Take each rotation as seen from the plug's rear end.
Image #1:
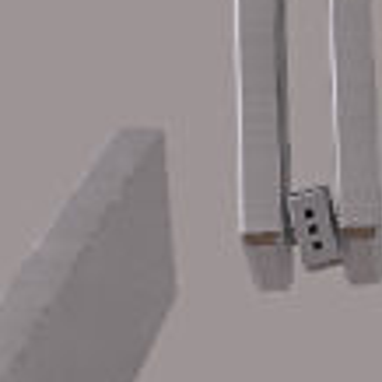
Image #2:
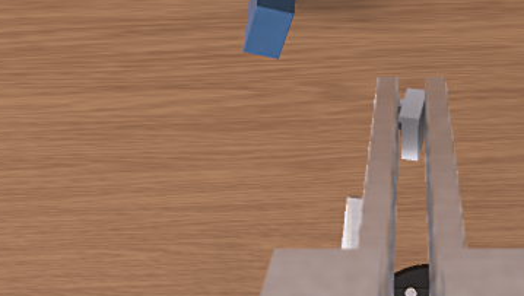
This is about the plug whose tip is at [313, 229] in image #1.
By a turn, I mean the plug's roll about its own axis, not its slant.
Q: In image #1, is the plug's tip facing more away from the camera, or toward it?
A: toward
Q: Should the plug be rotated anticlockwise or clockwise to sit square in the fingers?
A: anticlockwise
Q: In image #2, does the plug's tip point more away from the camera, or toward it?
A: away
